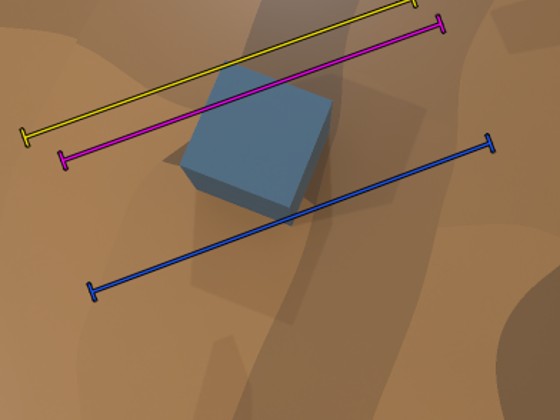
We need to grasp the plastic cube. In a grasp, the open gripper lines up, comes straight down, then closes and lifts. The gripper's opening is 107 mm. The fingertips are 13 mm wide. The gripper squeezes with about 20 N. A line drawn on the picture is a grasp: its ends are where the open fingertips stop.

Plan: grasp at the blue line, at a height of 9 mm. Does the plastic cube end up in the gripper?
No.
